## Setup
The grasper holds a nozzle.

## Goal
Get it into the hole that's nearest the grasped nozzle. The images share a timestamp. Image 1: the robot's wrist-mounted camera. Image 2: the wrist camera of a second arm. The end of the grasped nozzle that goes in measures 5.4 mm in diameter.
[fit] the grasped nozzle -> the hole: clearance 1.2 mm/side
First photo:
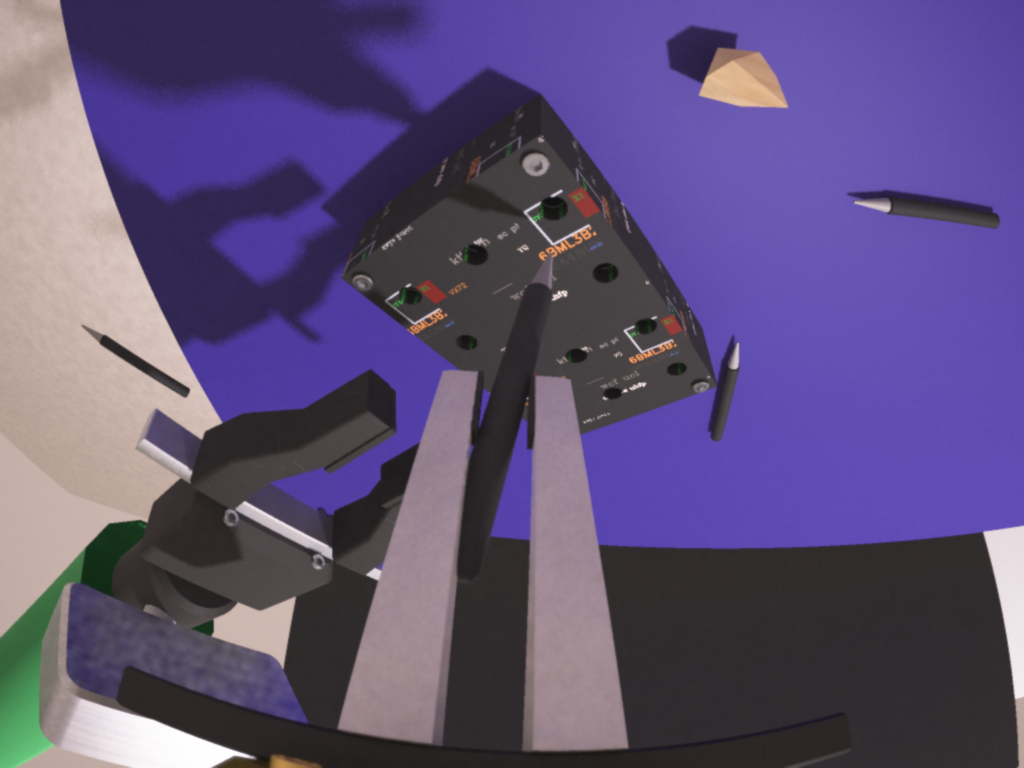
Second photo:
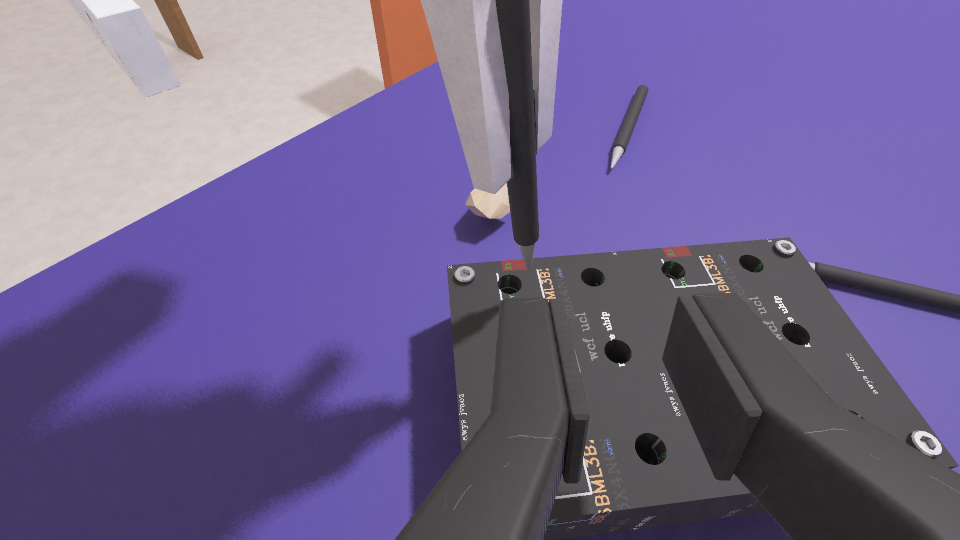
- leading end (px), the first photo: (550, 254)
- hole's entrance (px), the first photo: (553, 208)
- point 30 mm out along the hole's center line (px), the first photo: (555, 282)
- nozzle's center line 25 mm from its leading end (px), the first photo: (531, 319)
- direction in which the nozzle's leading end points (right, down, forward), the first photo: [0.22, -0.75, 0.63]
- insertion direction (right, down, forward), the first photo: [0.05, -0.80, 0.60]
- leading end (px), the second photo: (529, 268)
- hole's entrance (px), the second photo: (509, 284)
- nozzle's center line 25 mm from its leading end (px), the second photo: (524, 215)
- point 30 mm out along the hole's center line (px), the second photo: (515, 216)
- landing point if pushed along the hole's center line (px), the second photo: (525, 293)
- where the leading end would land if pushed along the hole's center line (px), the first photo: (549, 227)
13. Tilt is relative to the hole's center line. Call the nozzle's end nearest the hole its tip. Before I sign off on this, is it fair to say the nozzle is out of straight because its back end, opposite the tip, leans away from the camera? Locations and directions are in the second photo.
No
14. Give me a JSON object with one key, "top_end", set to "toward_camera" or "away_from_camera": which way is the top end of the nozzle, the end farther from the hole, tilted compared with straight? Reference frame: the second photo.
{"top_end": "toward_camera"}
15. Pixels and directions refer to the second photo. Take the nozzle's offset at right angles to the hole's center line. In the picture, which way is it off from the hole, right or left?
right
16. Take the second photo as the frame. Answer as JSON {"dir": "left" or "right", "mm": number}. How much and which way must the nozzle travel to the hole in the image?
{"dir": "left", "mm": 5}
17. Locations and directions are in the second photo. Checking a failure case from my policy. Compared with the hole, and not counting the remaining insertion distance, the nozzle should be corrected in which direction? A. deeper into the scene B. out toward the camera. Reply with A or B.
A
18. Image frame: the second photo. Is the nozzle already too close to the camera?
Yes
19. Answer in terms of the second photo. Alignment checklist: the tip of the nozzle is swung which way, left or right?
right
